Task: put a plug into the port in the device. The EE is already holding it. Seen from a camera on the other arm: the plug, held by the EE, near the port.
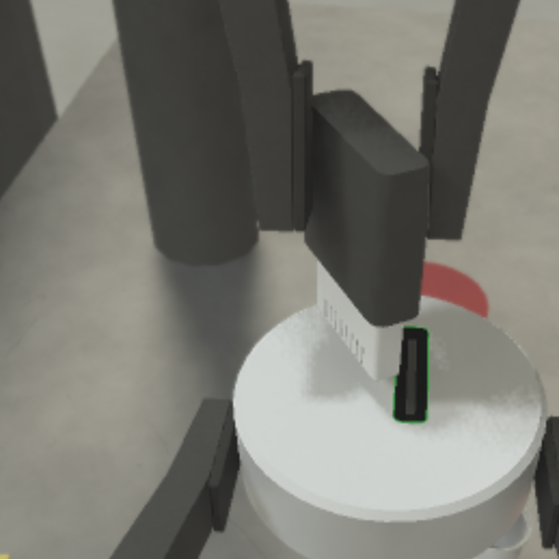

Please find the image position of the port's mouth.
(411, 372)
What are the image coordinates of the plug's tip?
(356, 337)
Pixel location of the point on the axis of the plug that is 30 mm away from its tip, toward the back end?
(363, 172)
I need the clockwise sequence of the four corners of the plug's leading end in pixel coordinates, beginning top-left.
(314, 303), (340, 296), (401, 374), (374, 383)
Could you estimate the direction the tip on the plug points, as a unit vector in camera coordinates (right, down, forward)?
[-0.06, 0.70, 0.71]
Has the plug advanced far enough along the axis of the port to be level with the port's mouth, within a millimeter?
no
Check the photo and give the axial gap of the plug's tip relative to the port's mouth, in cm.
0.47 cm
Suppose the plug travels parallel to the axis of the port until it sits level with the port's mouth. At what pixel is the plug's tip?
(356, 358)
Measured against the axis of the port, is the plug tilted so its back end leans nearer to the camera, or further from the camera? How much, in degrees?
further, 3°
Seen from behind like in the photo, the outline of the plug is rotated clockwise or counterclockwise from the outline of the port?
counterclockwise
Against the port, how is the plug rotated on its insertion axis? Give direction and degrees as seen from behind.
Anticlockwise 30°
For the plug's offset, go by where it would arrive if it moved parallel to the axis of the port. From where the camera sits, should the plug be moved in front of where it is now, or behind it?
in front
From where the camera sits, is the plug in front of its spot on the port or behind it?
behind
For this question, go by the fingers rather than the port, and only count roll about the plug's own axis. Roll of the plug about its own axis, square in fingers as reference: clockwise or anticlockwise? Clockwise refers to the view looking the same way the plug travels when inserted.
anticlockwise
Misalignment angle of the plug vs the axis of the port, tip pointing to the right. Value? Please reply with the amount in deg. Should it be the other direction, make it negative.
-1
